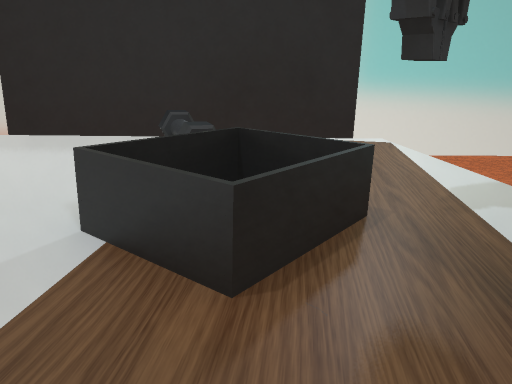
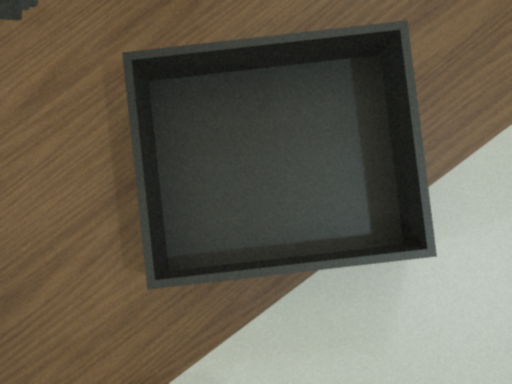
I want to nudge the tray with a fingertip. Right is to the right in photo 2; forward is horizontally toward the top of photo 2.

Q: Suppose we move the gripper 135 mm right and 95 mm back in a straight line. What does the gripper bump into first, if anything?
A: Nothing
